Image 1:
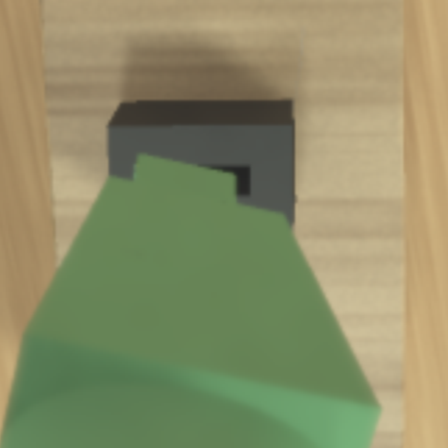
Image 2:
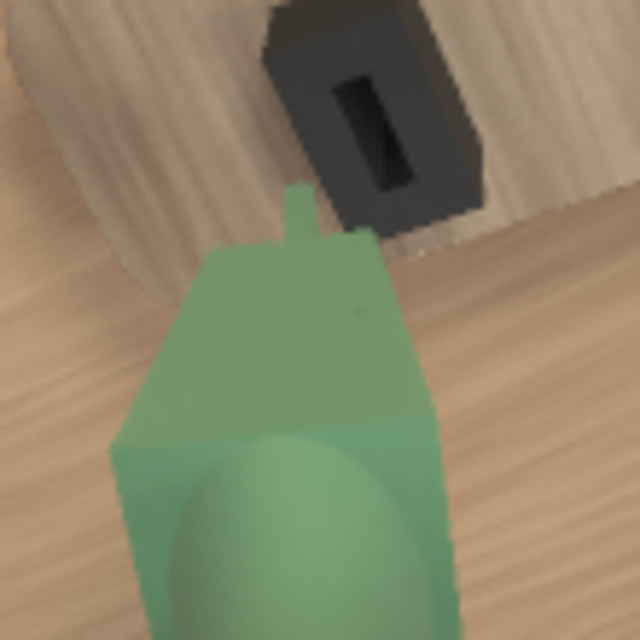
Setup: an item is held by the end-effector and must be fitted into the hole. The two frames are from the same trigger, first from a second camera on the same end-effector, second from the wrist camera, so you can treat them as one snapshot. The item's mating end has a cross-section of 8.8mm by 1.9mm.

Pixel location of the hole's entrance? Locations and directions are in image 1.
(200, 181)
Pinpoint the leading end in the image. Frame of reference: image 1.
(184, 172)
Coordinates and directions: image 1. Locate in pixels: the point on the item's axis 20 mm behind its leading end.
(180, 279)
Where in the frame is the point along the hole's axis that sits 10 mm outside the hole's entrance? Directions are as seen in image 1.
(190, 214)
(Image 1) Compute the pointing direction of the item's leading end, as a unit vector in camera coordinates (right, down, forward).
[0.01, -0.31, 0.95]
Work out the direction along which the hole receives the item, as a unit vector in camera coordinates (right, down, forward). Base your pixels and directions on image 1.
[0.10, -0.20, 0.97]
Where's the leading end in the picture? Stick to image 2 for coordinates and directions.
(307, 237)
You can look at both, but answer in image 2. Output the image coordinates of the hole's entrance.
(374, 134)
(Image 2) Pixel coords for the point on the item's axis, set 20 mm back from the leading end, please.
(306, 371)
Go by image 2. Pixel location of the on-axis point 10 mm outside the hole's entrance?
(368, 198)
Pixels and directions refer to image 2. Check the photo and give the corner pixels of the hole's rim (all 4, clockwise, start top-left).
(330, 87), (368, 73), (417, 181), (380, 193)
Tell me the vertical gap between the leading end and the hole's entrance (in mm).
12.4
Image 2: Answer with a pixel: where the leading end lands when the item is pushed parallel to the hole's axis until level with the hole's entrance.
(320, 156)
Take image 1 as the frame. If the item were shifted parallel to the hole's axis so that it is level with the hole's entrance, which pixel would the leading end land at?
(196, 135)
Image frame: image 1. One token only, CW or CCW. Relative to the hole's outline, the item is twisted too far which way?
CW
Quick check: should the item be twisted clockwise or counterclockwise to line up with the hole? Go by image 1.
counterclockwise
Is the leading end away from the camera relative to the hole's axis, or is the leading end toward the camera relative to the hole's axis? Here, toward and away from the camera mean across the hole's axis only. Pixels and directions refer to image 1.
toward
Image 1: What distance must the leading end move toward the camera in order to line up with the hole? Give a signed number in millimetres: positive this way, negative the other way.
-4.4
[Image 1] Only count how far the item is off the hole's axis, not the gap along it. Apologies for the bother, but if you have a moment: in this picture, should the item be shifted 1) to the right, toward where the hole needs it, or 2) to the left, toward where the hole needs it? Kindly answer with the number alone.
1
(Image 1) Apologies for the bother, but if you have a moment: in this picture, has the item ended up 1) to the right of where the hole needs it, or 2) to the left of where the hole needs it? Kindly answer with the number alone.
2
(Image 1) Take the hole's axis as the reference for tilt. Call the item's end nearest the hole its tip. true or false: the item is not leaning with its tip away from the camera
true
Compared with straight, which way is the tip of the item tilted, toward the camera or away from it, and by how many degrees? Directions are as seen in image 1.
Toward the camera, 4.7°
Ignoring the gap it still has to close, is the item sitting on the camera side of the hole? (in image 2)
No
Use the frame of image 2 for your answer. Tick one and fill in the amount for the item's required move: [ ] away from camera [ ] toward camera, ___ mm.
Toward camera, 2.4 mm
